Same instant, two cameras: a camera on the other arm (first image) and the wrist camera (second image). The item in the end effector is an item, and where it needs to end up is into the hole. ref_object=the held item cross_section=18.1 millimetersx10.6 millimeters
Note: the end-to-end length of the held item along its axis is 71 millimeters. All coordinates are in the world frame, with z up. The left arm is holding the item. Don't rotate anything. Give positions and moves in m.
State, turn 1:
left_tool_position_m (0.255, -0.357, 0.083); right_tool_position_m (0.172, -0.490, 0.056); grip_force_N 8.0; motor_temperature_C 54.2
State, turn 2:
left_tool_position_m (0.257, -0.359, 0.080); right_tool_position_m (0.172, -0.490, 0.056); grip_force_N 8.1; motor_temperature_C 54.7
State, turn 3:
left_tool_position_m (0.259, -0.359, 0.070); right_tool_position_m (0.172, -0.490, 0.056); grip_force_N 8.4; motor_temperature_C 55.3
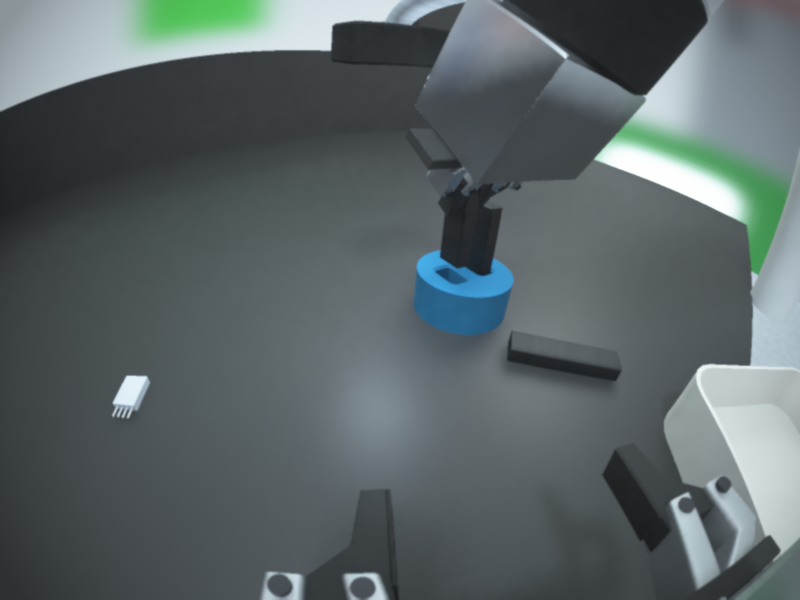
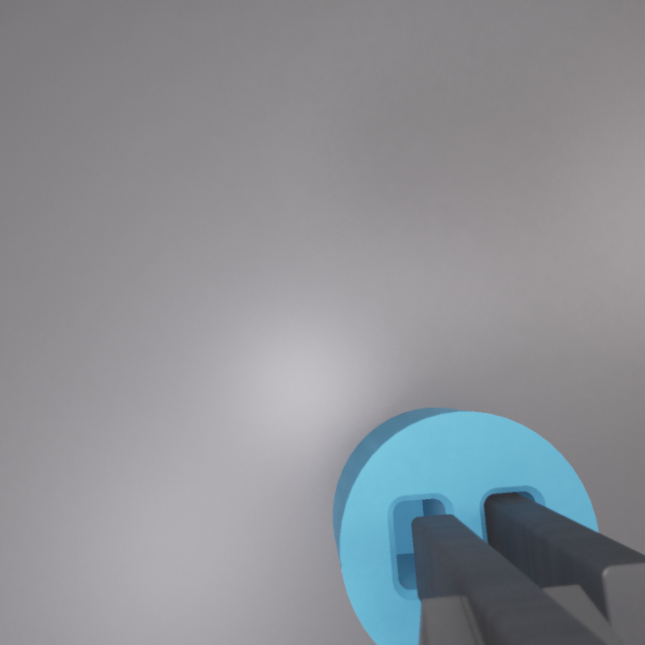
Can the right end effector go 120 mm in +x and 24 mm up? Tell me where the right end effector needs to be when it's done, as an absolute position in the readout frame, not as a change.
(0.292, -0.490, 0.080)
